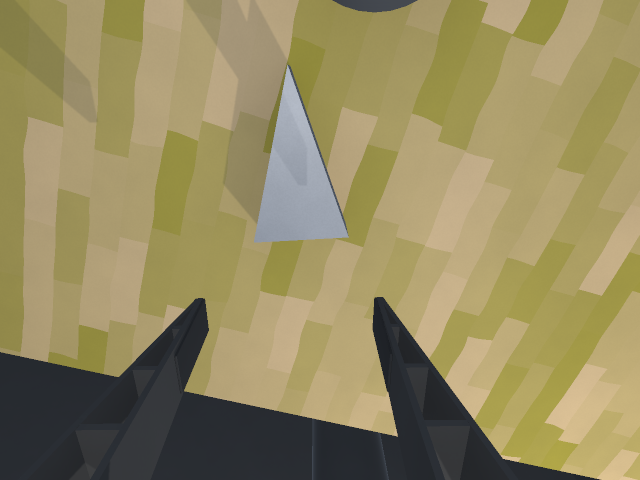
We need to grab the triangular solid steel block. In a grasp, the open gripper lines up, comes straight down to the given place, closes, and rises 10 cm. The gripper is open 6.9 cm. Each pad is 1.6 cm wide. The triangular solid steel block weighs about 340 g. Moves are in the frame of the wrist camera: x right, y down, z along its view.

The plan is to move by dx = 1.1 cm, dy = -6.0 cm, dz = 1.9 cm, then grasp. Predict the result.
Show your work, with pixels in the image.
Open fingertips: (242, 177) and (391, 176)
Their height above the table: 2.6 cm
Way in: clear.
Between the pads: nothing. They close 0.3 cm short of it.
Answer: The fingers miss it, and close on air.

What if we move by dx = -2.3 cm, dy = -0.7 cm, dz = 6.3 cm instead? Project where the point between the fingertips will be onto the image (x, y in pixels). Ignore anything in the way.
(258, 281)

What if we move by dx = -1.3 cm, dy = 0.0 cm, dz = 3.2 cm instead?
(268, 301)
